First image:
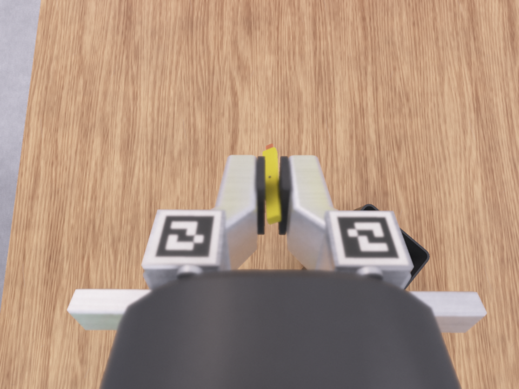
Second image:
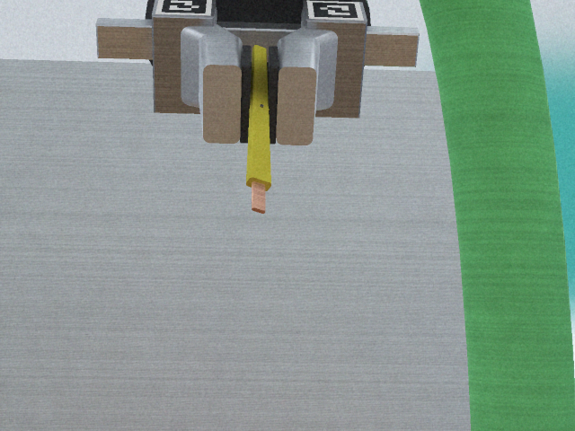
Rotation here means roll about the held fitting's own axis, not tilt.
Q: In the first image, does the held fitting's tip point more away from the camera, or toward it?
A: away
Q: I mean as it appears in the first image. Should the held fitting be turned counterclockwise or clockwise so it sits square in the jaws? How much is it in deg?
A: clockwise, 23.2°
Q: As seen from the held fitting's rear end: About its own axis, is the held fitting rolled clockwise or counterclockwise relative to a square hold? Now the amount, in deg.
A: counterclockwise, 23.2°
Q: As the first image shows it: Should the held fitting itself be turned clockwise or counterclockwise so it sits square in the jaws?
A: clockwise
